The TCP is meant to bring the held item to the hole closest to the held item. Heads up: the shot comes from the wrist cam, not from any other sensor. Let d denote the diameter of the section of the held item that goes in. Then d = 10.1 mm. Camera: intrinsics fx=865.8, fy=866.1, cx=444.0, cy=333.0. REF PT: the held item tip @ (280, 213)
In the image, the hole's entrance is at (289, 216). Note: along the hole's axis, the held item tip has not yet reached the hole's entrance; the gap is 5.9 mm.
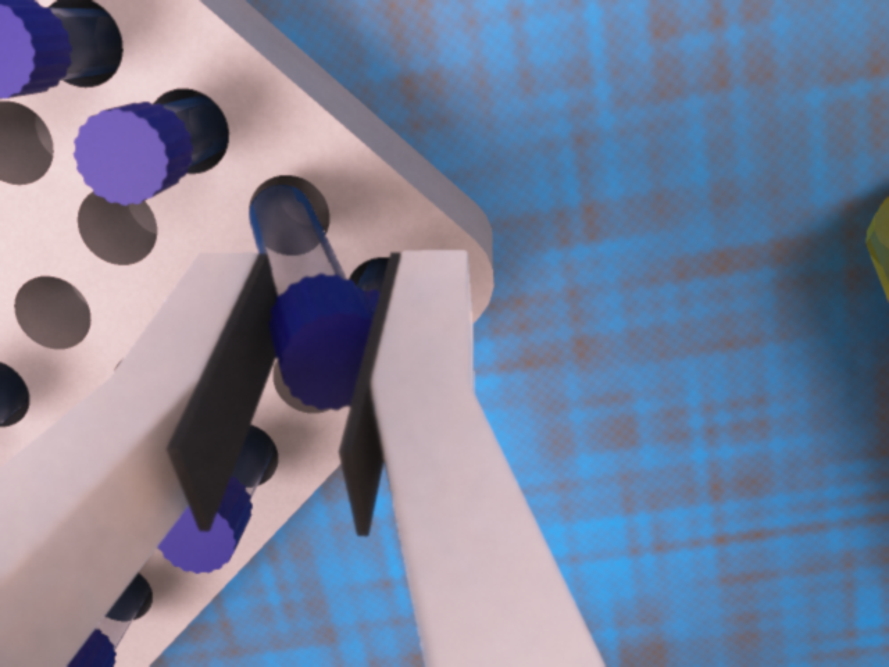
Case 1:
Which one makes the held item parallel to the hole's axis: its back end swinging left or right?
Left
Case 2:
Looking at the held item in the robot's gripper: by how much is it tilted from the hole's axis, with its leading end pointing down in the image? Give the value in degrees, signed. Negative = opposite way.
-8.1
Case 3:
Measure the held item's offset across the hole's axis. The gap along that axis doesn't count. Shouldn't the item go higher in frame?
No
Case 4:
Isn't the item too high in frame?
Yes
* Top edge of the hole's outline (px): (286, 174)
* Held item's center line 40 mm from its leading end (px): (323, 327)
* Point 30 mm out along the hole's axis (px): (240, 264)
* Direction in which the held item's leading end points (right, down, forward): [-0.29, -0.46, 0.84]
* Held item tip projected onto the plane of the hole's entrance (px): (288, 205)
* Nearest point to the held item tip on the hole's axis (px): (281, 224)
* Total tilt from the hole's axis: 21.3°
